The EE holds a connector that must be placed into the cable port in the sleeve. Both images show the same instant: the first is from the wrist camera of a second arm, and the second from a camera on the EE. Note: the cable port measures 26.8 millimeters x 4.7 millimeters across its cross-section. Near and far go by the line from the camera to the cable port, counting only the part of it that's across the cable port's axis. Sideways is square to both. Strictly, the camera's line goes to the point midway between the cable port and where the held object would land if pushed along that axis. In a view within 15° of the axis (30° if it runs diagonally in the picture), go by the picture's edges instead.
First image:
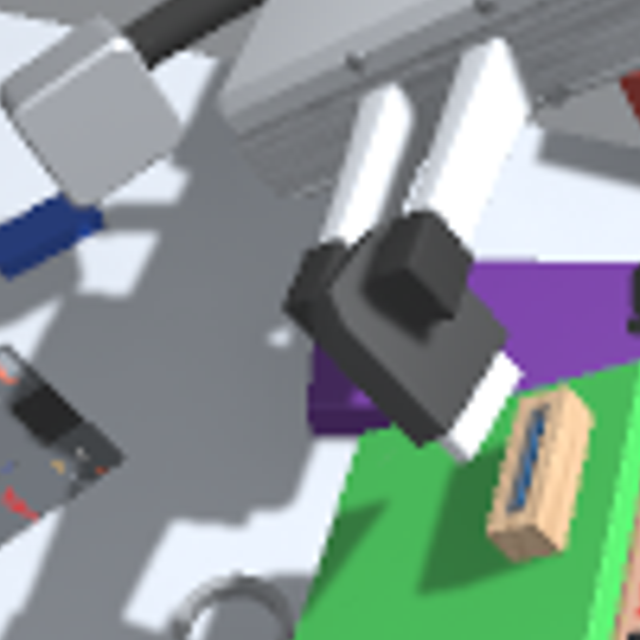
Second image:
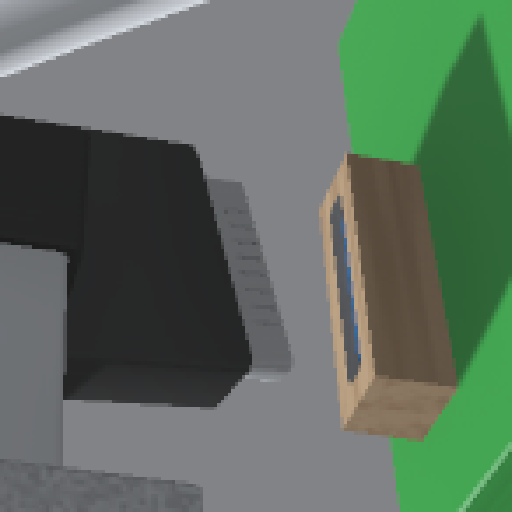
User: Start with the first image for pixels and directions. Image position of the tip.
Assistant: [491, 417]
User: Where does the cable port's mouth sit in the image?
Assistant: [527, 458]
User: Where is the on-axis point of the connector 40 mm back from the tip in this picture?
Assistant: [349, 268]
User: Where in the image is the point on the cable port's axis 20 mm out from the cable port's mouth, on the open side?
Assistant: [470, 396]
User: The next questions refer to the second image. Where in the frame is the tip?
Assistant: [259, 277]
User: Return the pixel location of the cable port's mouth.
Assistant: [344, 284]
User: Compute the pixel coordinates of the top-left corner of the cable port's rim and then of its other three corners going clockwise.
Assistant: [340, 190], [361, 366], [348, 389], [329, 213]
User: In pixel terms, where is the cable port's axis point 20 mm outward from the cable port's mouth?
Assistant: [186, 261]
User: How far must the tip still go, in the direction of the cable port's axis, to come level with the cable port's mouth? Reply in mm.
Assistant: 11 mm
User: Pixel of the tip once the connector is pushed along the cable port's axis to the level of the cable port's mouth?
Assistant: [349, 290]
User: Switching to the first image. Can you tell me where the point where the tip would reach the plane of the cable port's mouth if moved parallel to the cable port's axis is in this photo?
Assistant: [523, 452]
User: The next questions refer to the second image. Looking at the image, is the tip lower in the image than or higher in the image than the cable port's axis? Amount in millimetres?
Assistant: Lower, 1 mm
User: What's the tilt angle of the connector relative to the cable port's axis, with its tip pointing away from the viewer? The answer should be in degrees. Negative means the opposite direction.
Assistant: 18
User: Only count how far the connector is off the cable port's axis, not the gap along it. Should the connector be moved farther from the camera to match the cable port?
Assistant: Yes
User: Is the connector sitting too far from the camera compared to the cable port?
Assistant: No
